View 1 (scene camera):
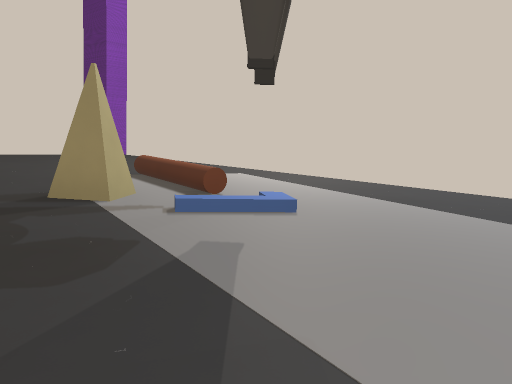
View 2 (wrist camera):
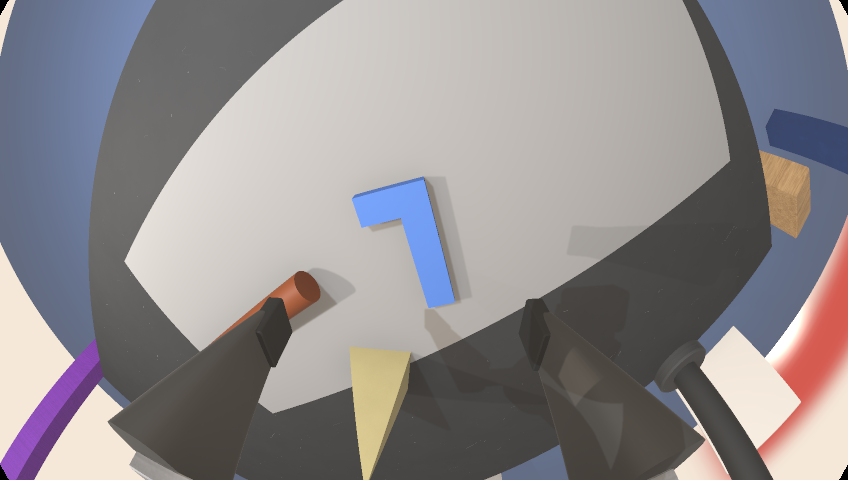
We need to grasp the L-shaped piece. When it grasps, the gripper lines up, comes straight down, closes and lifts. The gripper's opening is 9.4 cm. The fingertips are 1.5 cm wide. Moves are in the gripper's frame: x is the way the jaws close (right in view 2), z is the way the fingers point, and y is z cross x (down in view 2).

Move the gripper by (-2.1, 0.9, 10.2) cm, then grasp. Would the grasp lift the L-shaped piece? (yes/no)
yes

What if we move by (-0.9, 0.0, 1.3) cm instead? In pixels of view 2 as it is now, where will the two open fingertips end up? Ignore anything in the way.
(280, 296) and (493, 299)

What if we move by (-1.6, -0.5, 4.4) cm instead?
(289, 256) and (468, 257)
